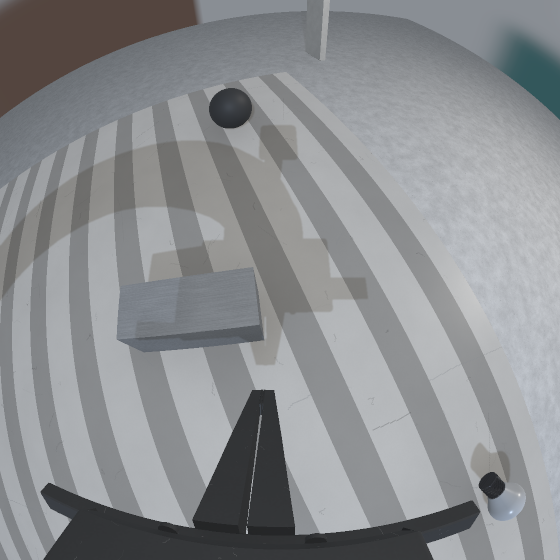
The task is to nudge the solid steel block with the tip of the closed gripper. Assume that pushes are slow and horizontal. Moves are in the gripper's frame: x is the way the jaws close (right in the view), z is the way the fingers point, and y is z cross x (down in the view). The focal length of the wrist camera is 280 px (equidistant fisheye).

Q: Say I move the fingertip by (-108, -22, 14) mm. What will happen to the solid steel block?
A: It slides along with almost no turn.

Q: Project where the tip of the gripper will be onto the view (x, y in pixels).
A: (93, 336)

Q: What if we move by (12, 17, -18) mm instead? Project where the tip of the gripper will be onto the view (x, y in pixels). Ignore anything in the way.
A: (288, 443)
